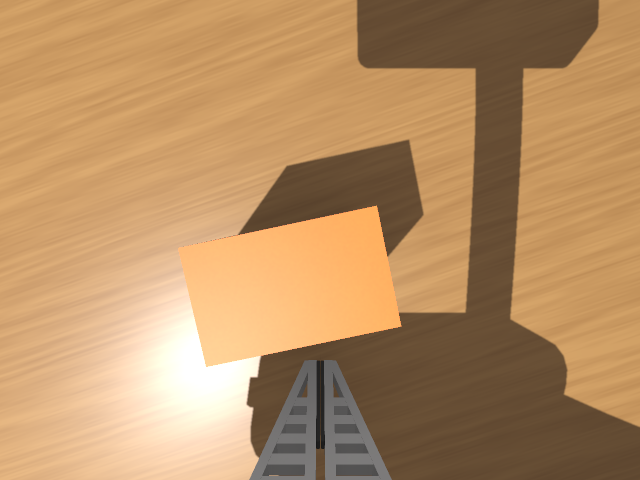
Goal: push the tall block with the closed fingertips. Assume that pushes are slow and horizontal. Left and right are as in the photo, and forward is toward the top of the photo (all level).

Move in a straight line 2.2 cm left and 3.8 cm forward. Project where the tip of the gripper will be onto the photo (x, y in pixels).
[259, 261]

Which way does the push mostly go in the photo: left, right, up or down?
up

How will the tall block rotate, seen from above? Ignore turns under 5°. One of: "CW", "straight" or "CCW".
CW

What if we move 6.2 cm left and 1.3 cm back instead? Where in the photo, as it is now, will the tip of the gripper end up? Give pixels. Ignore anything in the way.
[150, 399]

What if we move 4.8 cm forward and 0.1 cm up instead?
[320, 233]
